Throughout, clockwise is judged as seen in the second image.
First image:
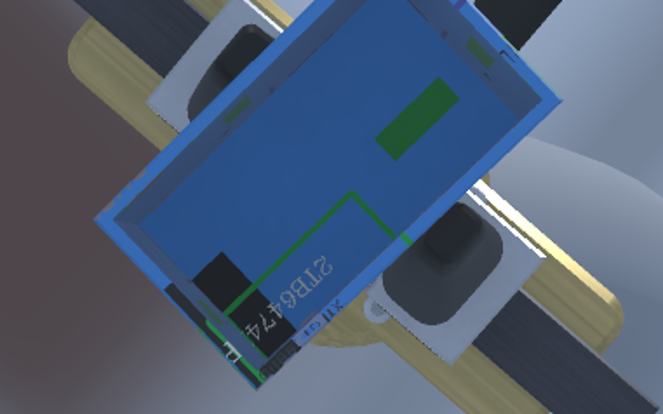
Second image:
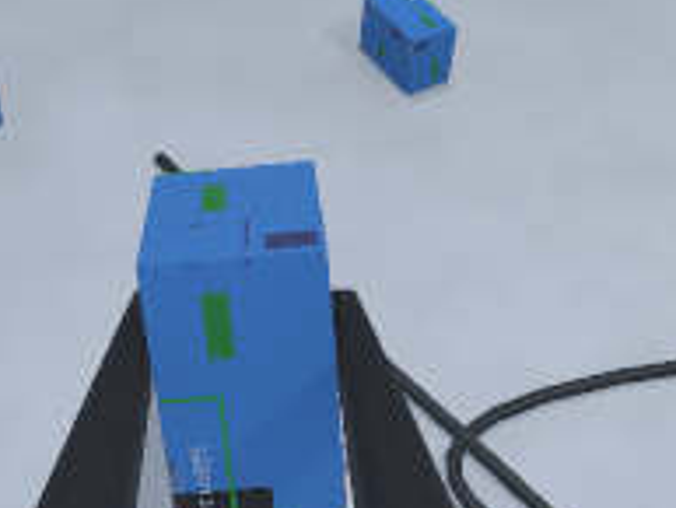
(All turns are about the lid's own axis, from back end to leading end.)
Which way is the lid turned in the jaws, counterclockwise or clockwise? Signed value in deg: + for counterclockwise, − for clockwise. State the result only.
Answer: +6
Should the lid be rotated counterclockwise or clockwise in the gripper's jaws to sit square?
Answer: Clockwise
